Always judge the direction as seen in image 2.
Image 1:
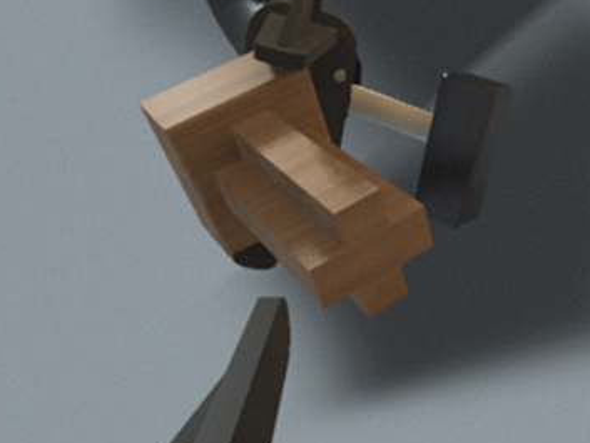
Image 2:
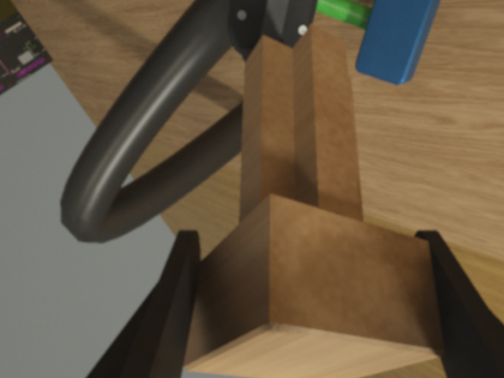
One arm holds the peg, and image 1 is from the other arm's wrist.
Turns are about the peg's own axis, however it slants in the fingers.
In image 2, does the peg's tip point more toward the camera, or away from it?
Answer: away

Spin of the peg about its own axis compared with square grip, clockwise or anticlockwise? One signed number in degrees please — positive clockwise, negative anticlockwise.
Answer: 30
